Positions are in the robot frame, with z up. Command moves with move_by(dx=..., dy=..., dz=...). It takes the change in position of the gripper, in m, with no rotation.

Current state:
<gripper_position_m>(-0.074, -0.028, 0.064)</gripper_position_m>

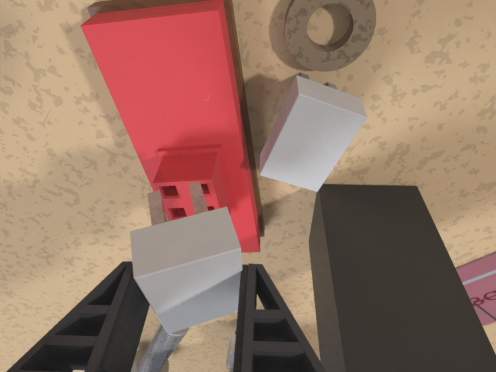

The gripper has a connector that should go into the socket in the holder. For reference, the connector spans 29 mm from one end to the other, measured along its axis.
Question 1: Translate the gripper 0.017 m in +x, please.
move_by(dx=0.017, dy=0.000, dz=0.000)
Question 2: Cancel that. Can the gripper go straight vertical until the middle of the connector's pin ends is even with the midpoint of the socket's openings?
move_by(dx=0.000, dy=0.000, dz=-0.016)
